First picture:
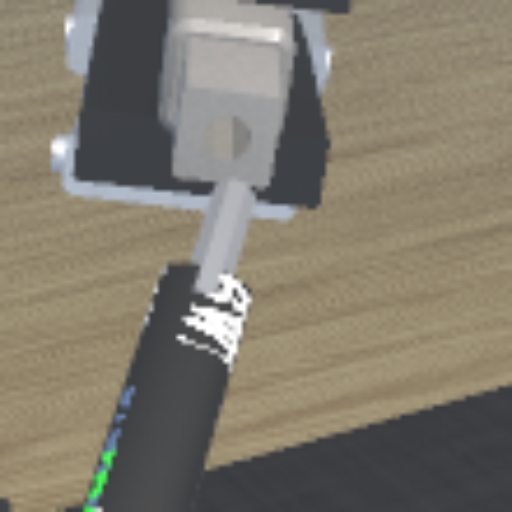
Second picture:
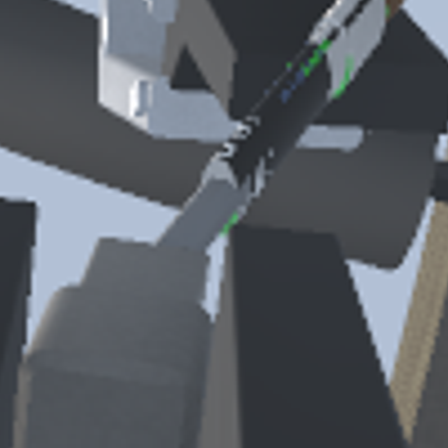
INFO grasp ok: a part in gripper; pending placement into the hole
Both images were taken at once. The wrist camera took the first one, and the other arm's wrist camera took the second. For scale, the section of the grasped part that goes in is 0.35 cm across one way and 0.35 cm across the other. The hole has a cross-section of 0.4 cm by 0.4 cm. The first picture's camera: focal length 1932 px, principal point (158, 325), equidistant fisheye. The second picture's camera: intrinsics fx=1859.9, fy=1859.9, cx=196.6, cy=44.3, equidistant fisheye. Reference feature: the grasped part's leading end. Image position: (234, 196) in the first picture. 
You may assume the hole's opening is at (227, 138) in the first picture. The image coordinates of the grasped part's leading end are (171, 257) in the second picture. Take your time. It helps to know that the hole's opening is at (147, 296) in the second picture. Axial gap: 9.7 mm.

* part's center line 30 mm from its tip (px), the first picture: (152, 461)
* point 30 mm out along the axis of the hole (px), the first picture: (228, 306)
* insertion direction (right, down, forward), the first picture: [0.03, -0.49, 0.87]
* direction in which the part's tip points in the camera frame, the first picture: [0.22, -0.67, 0.71]
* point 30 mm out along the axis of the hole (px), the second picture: (188, 164)
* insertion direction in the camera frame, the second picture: [-0.10, 0.27, -0.96]
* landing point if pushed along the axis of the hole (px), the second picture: (157, 305)
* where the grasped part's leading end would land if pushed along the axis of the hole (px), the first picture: (233, 147)
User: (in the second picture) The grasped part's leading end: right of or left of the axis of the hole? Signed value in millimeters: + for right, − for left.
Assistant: +0.9
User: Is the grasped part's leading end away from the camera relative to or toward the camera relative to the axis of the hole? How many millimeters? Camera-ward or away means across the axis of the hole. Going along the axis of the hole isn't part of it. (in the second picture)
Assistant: away, 0.5 mm
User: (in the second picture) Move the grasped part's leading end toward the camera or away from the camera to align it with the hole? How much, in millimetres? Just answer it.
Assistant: toward, 0.5 mm
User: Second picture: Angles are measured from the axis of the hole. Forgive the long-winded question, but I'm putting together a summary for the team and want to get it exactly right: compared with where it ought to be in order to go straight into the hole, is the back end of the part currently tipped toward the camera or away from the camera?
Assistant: Toward
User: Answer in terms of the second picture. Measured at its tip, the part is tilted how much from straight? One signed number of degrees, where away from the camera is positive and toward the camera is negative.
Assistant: +12°
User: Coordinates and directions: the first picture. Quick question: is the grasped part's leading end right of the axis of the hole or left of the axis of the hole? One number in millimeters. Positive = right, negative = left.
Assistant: +0.5
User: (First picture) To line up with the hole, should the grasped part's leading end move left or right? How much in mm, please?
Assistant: left, 0.5 mm
